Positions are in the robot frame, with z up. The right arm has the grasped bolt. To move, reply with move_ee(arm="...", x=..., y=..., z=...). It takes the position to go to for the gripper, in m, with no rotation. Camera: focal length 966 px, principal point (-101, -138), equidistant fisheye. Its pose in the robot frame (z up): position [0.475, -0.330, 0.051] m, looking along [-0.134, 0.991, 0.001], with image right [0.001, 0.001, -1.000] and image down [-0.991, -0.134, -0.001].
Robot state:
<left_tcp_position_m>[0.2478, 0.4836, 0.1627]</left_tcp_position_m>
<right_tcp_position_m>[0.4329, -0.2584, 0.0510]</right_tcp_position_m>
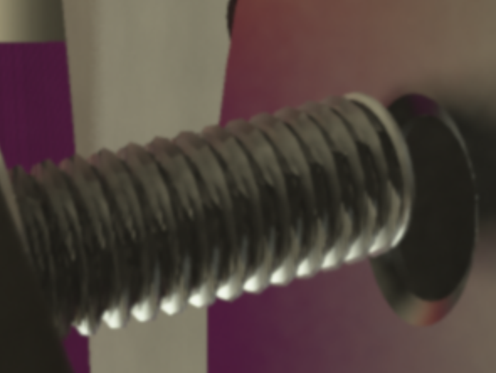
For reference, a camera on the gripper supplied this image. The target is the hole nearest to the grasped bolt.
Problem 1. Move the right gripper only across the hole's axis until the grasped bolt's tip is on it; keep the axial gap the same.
move_ee(arm="right", x=0.4319, y=-0.2652, z=0.0510)
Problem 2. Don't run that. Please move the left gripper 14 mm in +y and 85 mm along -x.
move_ee(arm="left", x=0.1628, y=0.4976, z=0.1627)
